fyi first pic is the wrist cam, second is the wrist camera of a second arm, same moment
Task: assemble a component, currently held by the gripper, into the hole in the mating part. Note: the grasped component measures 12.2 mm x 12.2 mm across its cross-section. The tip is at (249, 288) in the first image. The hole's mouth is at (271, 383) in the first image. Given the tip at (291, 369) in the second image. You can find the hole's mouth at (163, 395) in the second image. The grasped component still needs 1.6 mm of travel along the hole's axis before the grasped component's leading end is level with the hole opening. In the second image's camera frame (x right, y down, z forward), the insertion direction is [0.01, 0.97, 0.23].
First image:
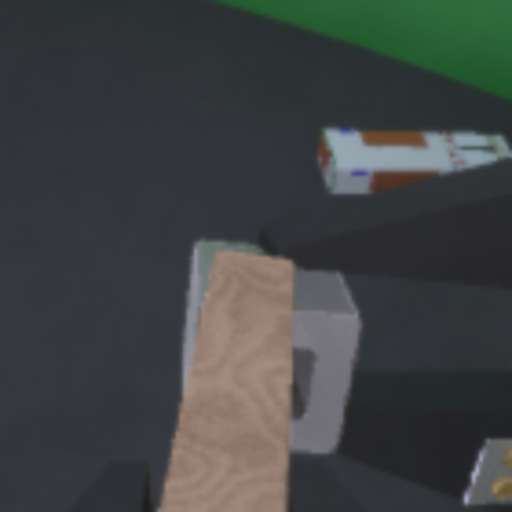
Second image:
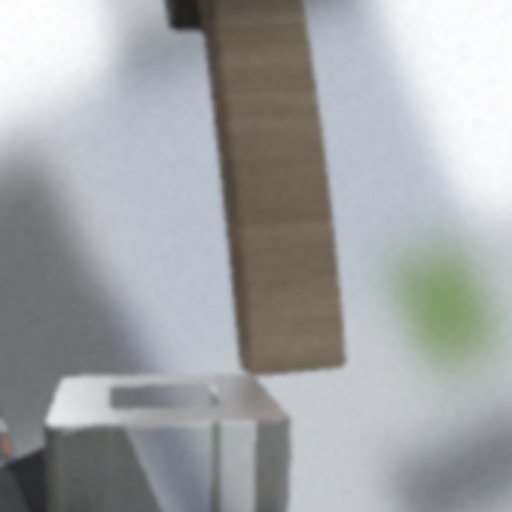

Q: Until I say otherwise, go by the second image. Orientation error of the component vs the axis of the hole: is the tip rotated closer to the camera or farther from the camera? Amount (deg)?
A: closer, 6 degrees
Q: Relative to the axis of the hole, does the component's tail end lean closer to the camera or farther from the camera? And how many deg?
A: farther, 6 degrees
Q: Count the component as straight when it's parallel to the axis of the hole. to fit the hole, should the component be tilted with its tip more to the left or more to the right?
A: left
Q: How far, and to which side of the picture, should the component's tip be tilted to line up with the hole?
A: 6° to the left
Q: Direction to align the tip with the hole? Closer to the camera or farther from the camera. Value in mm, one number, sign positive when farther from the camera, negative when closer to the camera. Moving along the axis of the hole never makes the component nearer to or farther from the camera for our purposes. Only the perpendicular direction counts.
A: -8.2
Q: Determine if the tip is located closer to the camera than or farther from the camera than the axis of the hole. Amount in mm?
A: farther, 8.2 mm
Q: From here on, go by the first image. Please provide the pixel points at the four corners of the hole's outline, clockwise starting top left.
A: (237, 345), (316, 351), (304, 419), (228, 414)
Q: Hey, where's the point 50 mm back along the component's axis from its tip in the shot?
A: (224, 498)
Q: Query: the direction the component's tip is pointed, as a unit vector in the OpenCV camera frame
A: [0.08, -0.48, 0.87]
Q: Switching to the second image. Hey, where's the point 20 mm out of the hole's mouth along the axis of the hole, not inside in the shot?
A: (160, 226)
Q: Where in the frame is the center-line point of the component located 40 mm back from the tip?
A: (258, 69)
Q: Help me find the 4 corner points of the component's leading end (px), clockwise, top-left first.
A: (244, 371), (321, 363), (342, 368), (256, 377)
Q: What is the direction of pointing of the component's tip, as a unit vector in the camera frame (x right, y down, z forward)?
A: [0.10, 0.99, 0.12]
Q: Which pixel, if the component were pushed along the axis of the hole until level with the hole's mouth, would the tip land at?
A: (291, 382)
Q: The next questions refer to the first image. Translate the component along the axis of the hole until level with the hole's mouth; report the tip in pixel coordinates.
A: (249, 284)
